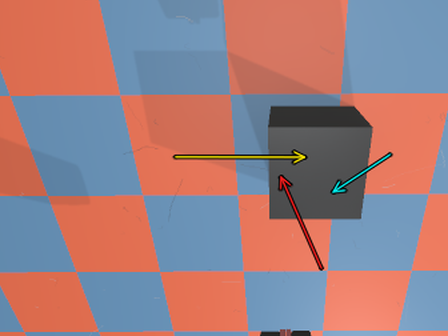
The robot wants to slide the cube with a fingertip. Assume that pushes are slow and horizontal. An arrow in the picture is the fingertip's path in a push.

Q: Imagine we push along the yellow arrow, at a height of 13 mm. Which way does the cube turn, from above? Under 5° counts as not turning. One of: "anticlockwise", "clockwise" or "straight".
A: straight
